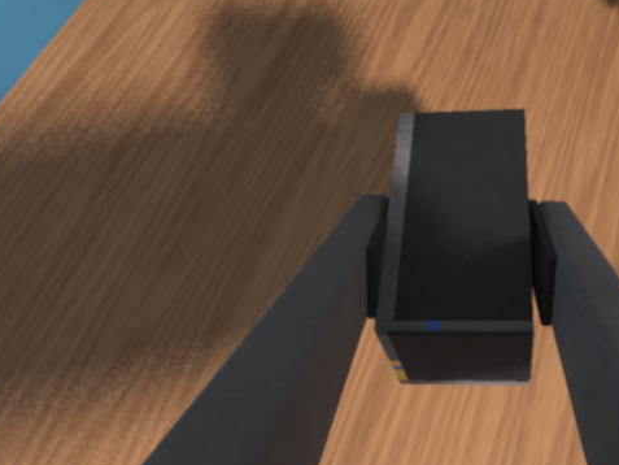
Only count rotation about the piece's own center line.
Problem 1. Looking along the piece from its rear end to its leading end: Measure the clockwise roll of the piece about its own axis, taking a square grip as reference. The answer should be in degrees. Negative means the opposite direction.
-5
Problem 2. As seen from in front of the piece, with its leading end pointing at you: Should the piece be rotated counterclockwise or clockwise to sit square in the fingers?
counterclockwise
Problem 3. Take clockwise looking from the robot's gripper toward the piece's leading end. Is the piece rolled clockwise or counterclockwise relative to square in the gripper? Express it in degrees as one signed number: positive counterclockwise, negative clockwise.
5
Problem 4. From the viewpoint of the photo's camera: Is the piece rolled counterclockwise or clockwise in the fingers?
counterclockwise
